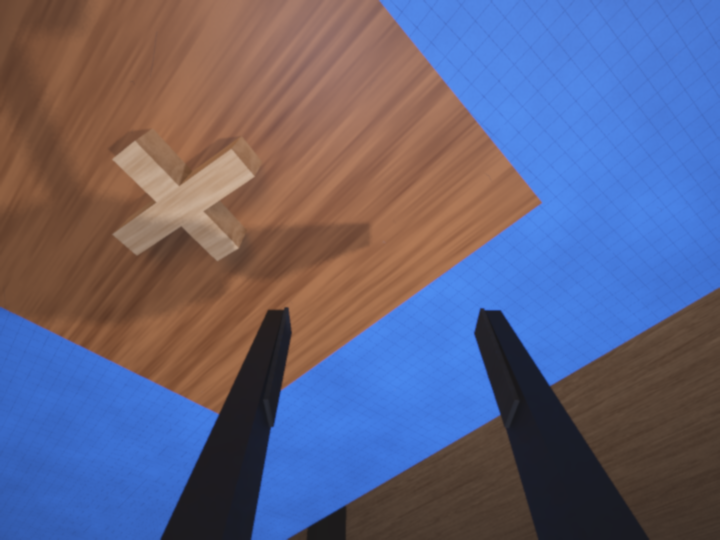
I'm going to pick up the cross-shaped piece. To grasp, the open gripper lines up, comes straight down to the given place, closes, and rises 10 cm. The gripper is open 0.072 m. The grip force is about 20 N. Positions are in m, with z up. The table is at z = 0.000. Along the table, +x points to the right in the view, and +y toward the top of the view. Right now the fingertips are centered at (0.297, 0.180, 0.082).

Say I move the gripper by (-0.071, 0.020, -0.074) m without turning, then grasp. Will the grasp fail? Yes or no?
Yes

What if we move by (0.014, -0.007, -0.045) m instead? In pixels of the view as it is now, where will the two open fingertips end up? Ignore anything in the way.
(333, 266) and (481, 267)

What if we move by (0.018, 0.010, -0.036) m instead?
(341, 248) and (502, 249)

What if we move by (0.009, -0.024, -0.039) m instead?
(324, 302) and (468, 303)
